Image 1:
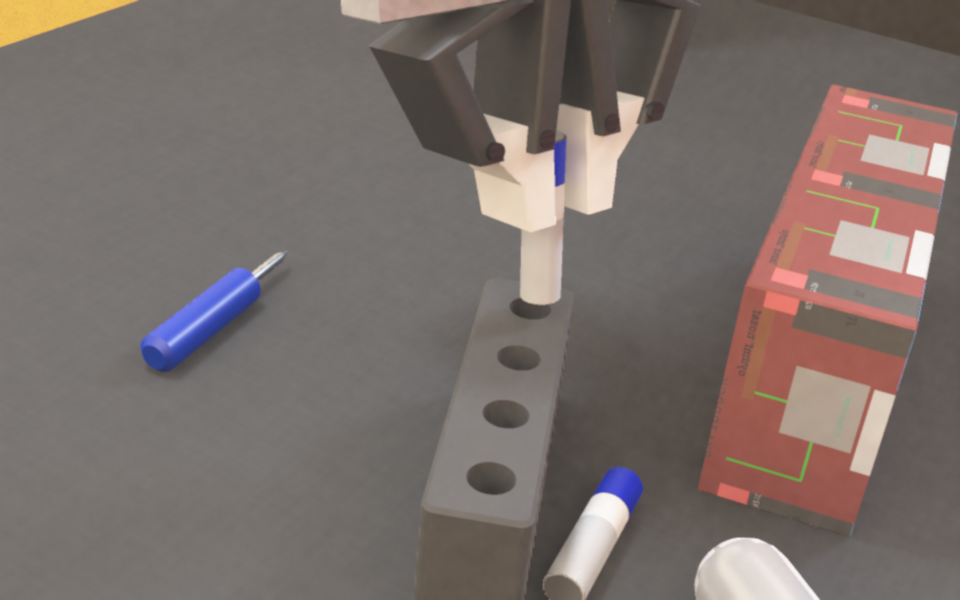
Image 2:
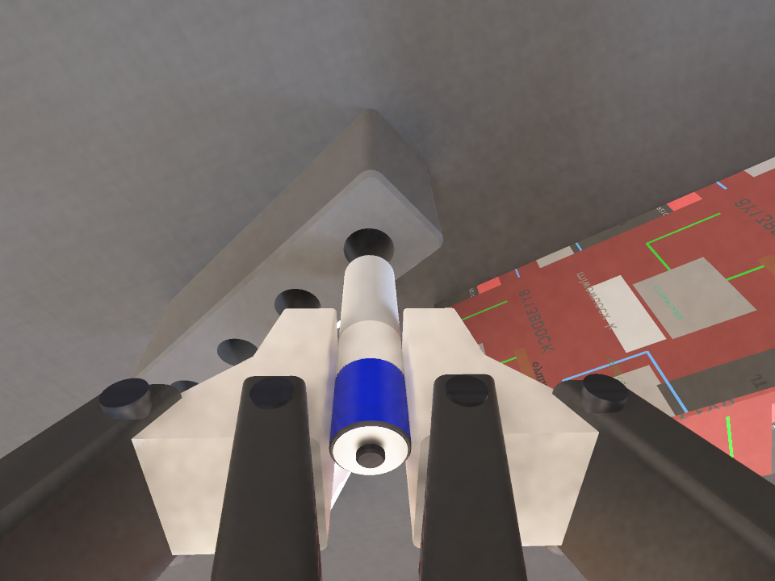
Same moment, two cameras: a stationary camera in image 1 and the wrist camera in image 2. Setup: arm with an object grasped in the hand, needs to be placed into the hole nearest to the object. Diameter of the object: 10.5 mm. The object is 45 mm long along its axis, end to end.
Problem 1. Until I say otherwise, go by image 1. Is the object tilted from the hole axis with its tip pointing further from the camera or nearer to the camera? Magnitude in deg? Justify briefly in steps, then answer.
If it were straight, the object would be seen about 58° from end-on
It's seen about 64° from end-on
Its tail end leans 64 - 58 = 6° further from the camera, so its tip points nearer to the camera
Final answer: nearer, 6°

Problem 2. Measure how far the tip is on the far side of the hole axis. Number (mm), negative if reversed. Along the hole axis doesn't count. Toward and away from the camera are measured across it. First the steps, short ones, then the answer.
Image 1: tip at (540, 296), hole at (530, 308)
Image 2: tip at (369, 276), hole at (369, 250)
Let g be the gap along the axis, d the offset away from image 1's camera, and s the offset to the right in image 1
s ≈ 2.2 mm
In image 1 it looks 3.3 mm out along the axis: 0.85 g + 0.53 d = 3.3
In image 2 it looks 5.5 mm out along the axis: 0.57 g - 0.6 d + 0.56 s = 5.5
Solving: g = 5.2 mm, d = -2.2 mm
Final answer: -2.2

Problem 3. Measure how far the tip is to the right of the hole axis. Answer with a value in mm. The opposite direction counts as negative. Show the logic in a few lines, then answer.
Tip at (540, 296), hole at (530, 308)
Gap along the axis ≈ 5.2 mm
Pushed straight in, it lands at (537, 313)
Its miss has a component of 8.5 px to the right
Scale that way ≈ 3.81 px/mm
Offset = 8.5 / 3.81 = 2.2 mm
Final answer: 2.2
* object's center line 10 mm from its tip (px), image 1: (541, 261)
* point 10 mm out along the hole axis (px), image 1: (534, 275)
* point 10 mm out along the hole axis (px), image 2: (368, 278)
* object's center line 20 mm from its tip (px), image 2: (369, 334)
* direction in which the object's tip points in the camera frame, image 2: [-0.04, -0.53, 0.85]
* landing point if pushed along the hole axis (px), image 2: (369, 261)

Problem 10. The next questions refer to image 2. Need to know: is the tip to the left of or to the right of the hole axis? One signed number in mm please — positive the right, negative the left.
0.1
